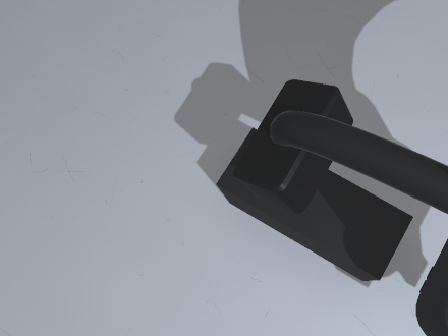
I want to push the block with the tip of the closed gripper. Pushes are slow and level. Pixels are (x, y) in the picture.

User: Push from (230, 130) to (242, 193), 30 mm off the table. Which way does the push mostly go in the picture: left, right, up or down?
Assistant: down

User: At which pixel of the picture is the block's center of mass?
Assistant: (311, 209)

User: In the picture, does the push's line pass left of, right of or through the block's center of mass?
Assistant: Left of it

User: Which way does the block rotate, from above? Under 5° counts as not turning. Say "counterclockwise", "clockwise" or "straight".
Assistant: counterclockwise
